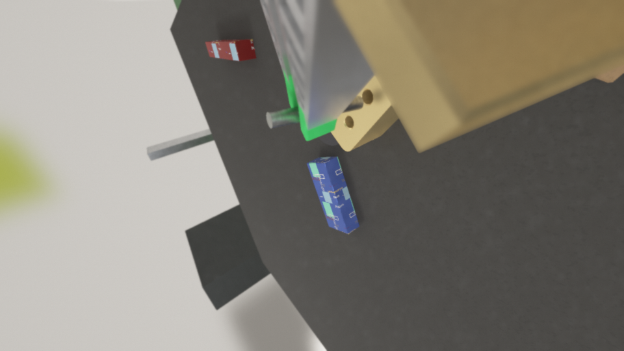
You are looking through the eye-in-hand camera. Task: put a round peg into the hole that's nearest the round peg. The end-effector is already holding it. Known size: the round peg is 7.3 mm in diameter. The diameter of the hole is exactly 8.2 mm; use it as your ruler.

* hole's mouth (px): (366, 97)
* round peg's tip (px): (359, 102)
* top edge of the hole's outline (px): (364, 90)
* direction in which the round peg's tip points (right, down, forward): [0.86, -0.29, 0.41]
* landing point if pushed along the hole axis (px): (368, 99)
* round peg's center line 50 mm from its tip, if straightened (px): (281, 130)
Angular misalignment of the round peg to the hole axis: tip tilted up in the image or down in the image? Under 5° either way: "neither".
down
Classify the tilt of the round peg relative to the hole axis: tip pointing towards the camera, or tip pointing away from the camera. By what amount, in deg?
towards, 4.9°
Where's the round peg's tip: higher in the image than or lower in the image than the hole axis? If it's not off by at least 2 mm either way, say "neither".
neither
